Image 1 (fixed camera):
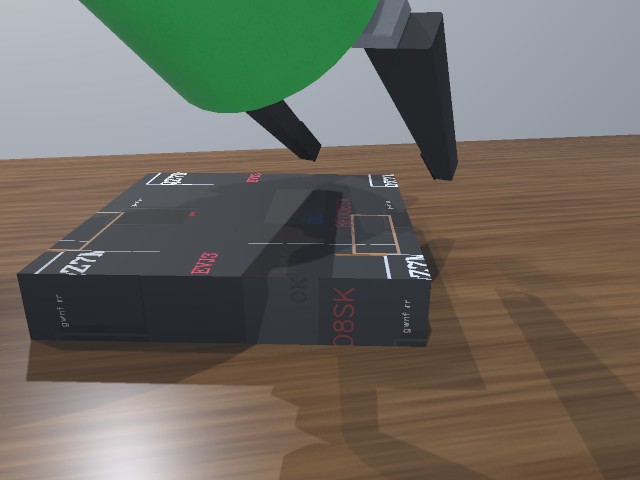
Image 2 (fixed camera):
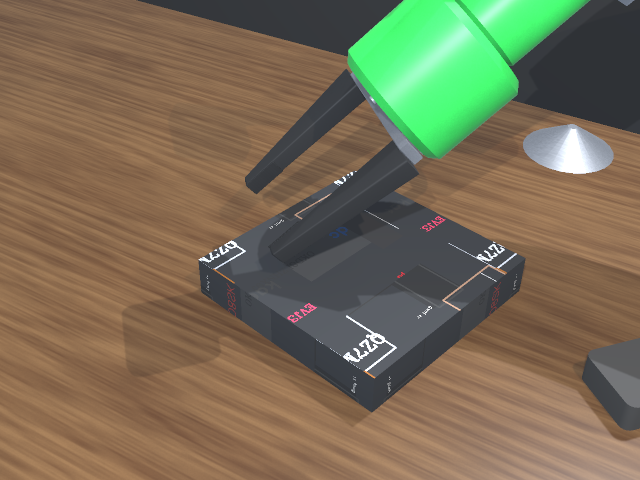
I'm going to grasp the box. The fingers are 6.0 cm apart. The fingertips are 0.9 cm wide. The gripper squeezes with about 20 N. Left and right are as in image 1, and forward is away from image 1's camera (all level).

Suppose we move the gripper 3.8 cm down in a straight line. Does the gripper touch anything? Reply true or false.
true
